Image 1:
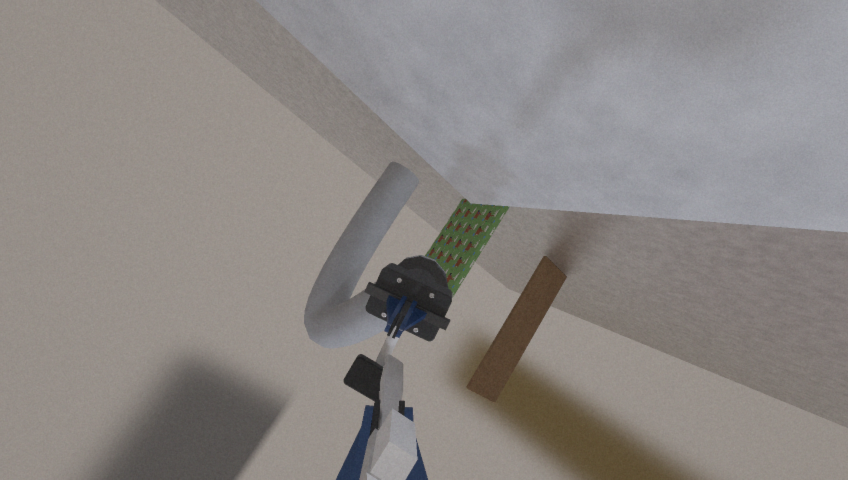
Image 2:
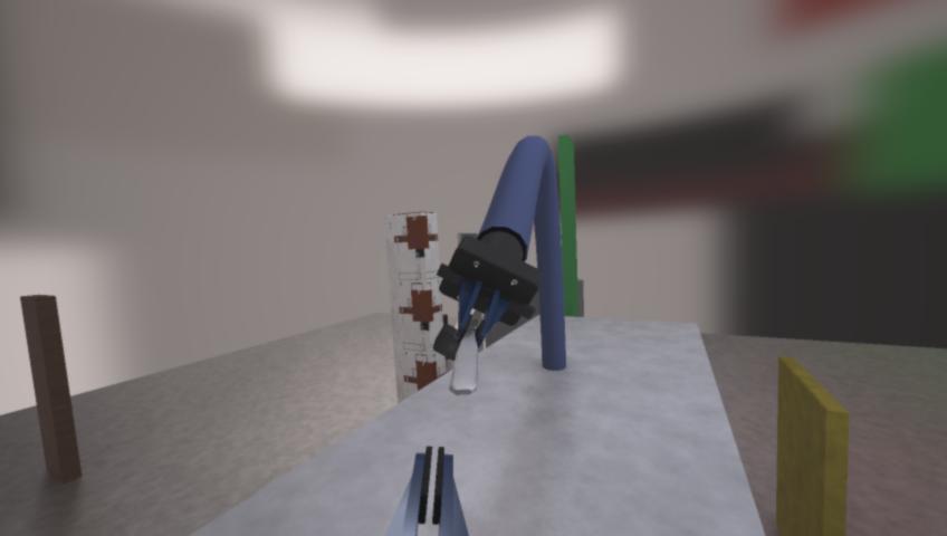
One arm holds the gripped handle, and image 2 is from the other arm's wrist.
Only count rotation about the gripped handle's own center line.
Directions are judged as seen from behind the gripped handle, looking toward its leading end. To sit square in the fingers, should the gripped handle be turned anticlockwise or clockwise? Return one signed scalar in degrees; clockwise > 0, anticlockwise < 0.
-28.7
